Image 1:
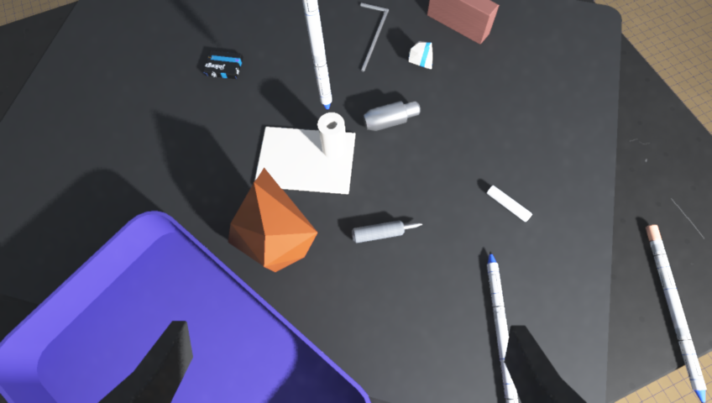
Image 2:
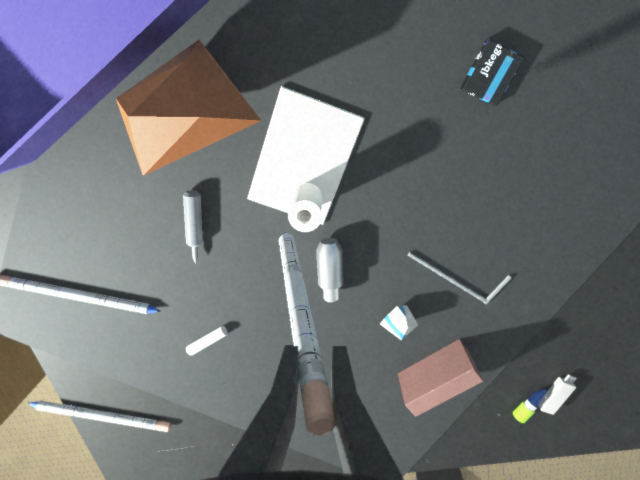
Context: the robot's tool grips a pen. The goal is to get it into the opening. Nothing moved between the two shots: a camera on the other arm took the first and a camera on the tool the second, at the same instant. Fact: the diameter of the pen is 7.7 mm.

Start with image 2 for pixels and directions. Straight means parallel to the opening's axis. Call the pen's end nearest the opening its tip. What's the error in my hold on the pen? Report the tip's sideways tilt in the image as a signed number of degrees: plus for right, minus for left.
-9°
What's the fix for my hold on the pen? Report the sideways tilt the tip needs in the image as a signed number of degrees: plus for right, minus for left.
9°
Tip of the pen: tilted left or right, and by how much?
Left by 9°
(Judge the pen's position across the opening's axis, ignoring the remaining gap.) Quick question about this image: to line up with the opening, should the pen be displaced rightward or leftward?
It should be displaced rightward.
